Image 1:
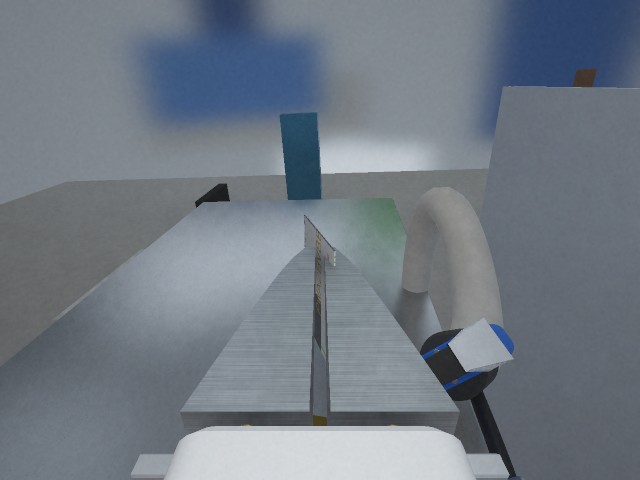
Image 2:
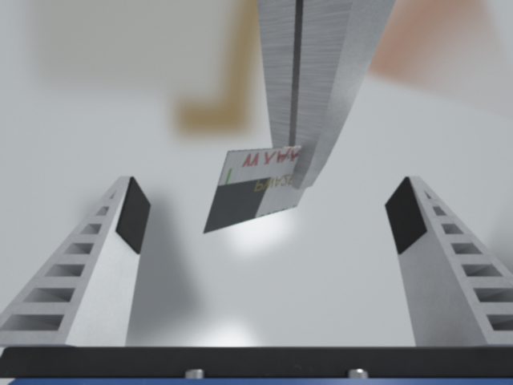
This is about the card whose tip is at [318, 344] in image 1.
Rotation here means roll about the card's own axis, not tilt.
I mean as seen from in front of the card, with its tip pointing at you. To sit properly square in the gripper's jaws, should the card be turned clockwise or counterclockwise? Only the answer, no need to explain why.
Counterclockwise
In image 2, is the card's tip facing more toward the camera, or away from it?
Toward
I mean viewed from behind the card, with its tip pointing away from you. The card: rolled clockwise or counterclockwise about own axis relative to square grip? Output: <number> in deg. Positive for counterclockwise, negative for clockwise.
19
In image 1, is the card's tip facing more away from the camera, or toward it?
Away
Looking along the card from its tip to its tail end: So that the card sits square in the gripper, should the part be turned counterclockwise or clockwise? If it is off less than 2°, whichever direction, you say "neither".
Counterclockwise
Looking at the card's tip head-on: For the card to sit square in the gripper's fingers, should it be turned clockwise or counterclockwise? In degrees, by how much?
Counterclockwise, 19°
